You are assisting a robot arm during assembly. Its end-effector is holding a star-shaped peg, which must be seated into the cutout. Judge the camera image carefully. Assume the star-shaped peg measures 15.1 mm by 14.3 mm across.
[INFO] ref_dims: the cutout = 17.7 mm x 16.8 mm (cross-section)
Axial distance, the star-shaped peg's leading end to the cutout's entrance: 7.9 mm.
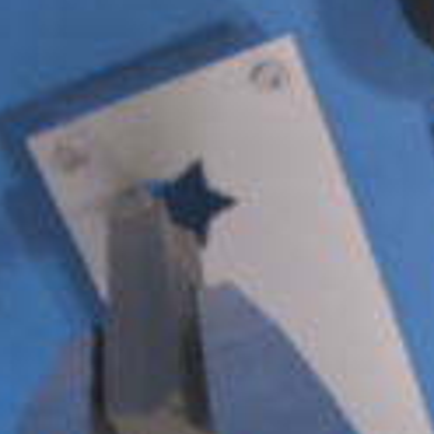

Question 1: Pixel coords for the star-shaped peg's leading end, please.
[149, 238]
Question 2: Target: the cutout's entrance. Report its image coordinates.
[186, 205]
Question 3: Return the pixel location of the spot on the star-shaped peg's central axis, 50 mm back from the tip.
[160, 407]
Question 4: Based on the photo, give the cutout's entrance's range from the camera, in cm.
19.1 cm
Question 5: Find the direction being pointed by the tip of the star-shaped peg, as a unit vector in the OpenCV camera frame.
[-0.03, -0.44, 0.90]
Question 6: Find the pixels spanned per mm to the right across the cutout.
5.9
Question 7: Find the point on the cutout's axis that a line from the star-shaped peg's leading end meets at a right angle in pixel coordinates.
[188, 224]
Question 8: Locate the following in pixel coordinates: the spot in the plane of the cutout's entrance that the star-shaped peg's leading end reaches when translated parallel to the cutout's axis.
[147, 218]
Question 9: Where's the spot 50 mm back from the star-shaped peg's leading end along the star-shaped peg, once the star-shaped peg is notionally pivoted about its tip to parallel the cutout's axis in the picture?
[160, 407]
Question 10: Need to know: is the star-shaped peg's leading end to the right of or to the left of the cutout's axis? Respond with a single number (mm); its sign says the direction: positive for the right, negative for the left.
-6.6
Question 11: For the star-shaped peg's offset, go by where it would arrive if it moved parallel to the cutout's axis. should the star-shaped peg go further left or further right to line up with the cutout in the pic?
further right
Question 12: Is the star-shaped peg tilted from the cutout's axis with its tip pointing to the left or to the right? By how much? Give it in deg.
0 deg
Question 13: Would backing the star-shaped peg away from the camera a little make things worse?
Yes
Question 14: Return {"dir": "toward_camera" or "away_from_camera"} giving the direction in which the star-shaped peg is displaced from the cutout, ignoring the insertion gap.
{"dir": "away_from_camera"}
